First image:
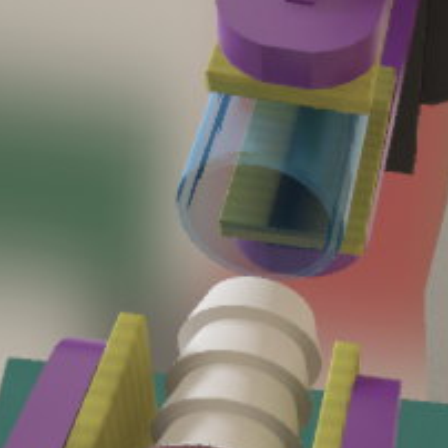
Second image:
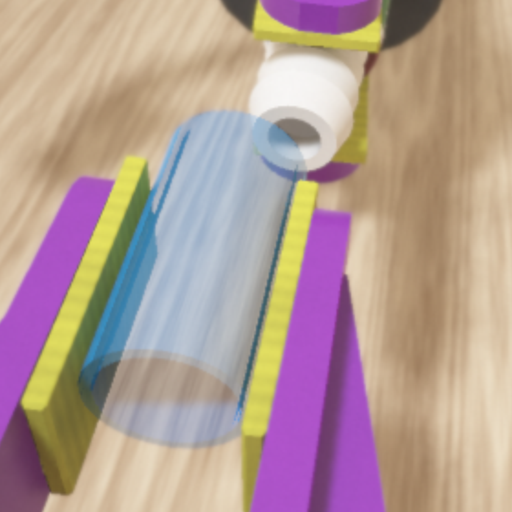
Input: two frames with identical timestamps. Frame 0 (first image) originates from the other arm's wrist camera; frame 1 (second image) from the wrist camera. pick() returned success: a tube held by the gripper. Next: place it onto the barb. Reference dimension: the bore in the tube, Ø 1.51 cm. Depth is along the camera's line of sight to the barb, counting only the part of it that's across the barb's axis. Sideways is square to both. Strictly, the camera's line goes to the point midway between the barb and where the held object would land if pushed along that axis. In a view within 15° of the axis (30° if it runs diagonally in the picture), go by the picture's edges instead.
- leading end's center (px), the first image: (260, 222)
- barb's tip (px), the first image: (260, 315)
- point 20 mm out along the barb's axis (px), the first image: (292, 189)
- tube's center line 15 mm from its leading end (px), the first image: (284, 133)
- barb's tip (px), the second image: (294, 139)
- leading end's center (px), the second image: (238, 163)
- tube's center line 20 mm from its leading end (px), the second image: (204, 278)
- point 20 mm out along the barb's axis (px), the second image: (266, 244)
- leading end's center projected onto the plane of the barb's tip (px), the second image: (250, 125)
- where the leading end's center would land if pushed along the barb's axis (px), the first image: (246, 274)
